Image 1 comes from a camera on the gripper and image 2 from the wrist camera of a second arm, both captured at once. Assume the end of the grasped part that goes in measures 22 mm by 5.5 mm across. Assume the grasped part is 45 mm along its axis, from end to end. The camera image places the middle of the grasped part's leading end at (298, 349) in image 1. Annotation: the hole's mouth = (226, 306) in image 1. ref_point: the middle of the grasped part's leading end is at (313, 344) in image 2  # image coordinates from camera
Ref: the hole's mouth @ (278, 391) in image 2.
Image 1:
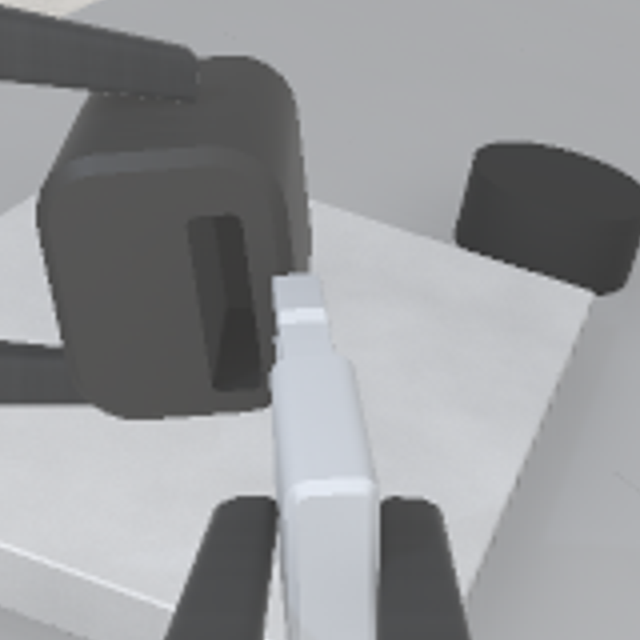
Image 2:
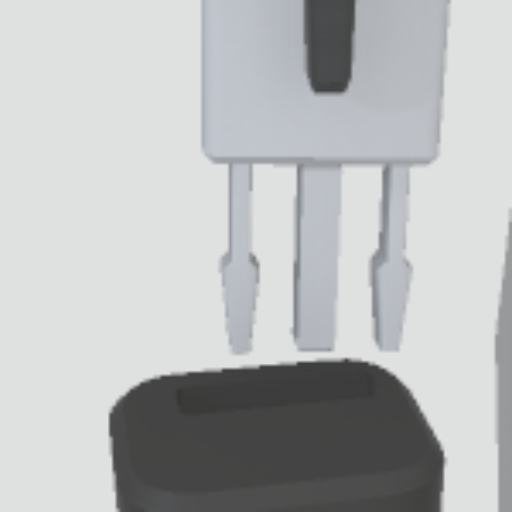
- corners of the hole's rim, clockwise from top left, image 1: (184, 218), (241, 213), (265, 388), (212, 392)
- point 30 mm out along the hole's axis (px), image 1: (202, 443)
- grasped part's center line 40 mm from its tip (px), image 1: (330, 566)
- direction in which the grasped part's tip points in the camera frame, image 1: [-0.15, -0.52, 0.84]
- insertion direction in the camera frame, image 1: [-0.04, -0.49, 0.87]
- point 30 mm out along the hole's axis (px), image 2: (275, 131)
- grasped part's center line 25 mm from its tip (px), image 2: (320, 133)
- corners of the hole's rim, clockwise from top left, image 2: (174, 388), (370, 369), (383, 395), (180, 415)
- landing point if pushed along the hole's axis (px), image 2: (313, 356)
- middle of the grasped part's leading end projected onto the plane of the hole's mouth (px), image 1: (298, 343)
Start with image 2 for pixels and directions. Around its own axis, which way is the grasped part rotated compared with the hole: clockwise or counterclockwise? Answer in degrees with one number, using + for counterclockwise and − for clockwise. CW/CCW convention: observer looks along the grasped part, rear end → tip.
-5
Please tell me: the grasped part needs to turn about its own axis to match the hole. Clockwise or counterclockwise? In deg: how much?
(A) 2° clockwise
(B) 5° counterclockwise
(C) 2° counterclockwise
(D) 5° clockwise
B
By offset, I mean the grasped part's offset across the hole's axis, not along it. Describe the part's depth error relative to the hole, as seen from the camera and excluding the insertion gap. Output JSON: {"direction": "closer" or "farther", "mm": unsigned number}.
{"direction": "farther", "mm": 9}
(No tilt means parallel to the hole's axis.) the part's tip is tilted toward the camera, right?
yes
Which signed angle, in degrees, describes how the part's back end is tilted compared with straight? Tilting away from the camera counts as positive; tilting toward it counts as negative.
+6°
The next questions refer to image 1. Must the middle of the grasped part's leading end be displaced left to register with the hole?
yes
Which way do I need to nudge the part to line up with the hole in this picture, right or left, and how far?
Left, 9 mm
